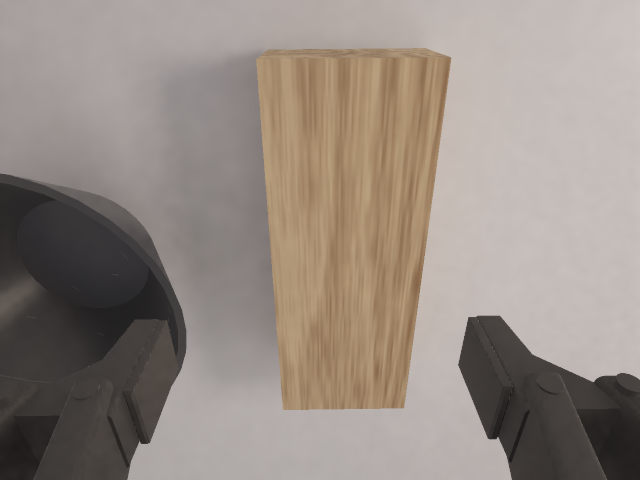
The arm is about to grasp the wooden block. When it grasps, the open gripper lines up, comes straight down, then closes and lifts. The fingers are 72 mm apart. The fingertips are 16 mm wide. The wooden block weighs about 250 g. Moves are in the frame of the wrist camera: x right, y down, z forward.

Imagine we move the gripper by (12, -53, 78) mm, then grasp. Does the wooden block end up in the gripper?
Yes.

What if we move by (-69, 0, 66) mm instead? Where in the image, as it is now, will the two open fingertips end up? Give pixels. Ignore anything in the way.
(61, 303) and (237, 301)

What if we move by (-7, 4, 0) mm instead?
(146, 361) and (434, 358)

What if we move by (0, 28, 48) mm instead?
(220, 387) and (417, 385)
